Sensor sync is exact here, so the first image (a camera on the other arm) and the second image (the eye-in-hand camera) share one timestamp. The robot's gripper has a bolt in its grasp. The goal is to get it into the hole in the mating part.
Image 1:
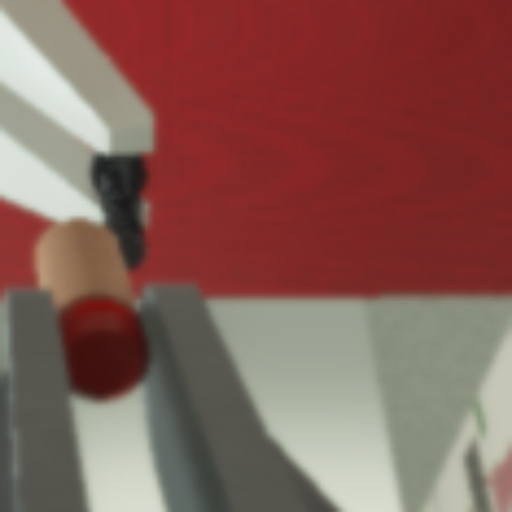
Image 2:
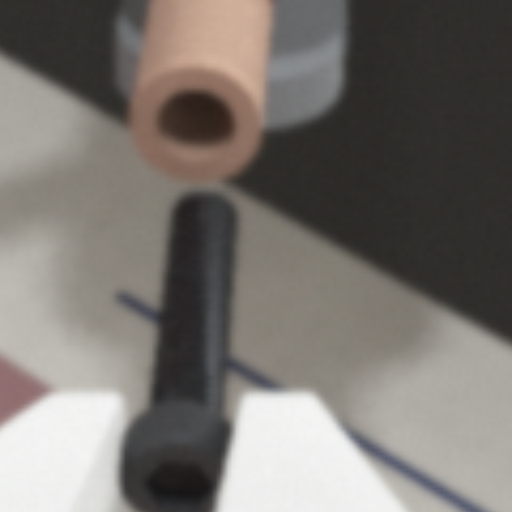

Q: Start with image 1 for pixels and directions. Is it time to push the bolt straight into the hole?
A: No. Tilt the bolt's tail end 5 degrees left, pivoting on its tip. Move the bolt 5.2 mm left and 2.4 mm closer to the camera. Then push it straight in.
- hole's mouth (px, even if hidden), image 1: (78, 256)
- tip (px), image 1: (124, 252)
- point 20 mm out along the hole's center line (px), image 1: (63, 191)
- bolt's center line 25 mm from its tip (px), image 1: (119, 177)
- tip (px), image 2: (204, 215)
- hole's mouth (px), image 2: (195, 125)
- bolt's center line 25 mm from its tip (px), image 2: (182, 443)
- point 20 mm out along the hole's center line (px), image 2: (176, 268)
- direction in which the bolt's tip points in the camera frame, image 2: [0.00, -0.57, 0.82]
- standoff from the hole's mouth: 2.9 mm
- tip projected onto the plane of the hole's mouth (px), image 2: (207, 195)
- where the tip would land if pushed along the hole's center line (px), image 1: (128, 263)
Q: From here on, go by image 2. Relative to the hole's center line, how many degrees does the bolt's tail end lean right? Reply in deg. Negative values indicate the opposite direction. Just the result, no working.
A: +1
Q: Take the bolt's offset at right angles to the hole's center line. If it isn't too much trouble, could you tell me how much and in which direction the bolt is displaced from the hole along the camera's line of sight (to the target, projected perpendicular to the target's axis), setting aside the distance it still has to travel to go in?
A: 5.5 mm away from the camera
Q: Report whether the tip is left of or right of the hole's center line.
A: right
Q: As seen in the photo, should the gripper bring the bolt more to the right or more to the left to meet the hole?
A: It should bring it more to the left.
